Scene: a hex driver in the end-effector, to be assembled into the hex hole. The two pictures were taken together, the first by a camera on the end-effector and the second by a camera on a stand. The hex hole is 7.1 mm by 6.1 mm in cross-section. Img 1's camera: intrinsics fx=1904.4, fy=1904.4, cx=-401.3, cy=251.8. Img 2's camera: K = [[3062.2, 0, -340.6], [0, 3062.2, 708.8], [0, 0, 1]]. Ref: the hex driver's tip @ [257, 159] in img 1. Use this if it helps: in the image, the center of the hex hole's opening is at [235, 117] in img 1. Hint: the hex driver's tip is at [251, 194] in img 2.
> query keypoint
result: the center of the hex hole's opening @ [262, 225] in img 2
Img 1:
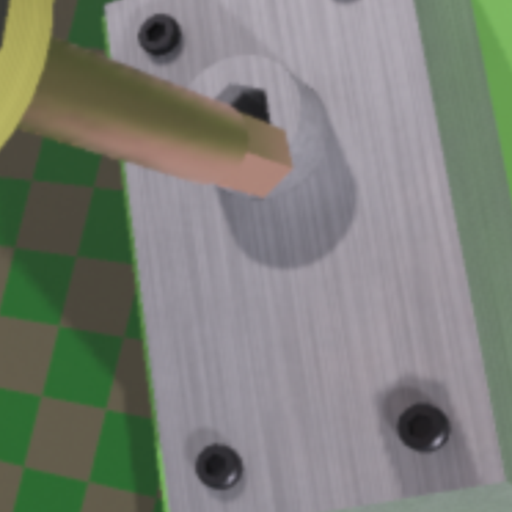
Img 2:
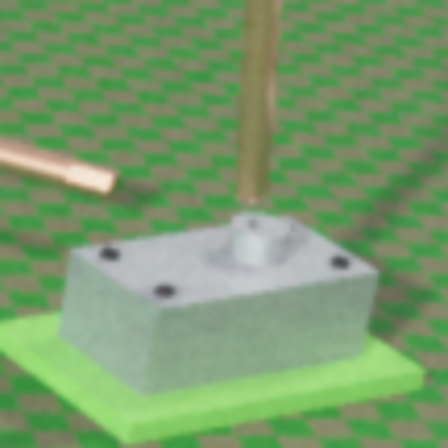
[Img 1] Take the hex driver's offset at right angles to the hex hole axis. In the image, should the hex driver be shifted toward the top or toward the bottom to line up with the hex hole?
Toward the top

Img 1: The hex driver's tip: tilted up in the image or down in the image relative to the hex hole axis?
up

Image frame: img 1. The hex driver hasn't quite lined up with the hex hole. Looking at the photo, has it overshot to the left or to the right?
It has overshot to the right.

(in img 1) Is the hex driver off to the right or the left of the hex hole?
It's off to the right.
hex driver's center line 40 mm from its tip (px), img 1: [22, 78]
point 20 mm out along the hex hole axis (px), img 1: [132, 45]
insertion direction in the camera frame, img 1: [0.67, 0.25, 0.70]
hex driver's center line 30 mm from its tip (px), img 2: [260, 50]
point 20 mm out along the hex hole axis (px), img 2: [280, 130]
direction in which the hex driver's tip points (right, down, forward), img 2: [0.06, 0.81, 0.59]
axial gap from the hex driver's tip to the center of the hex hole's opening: 9.7 mm
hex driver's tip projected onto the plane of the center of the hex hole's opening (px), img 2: [242, 240]
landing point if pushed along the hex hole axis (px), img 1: [304, 191]

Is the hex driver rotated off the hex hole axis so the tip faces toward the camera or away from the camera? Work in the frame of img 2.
away

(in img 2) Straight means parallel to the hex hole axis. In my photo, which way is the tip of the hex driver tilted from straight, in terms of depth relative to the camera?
Away from the camera

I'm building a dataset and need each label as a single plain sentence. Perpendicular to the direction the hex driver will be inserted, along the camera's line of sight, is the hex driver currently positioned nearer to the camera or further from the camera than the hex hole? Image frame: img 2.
It is positioned nearer to the camera.

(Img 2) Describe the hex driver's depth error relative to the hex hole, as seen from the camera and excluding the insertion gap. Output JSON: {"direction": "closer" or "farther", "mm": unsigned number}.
{"direction": "closer", "mm": 9.6}
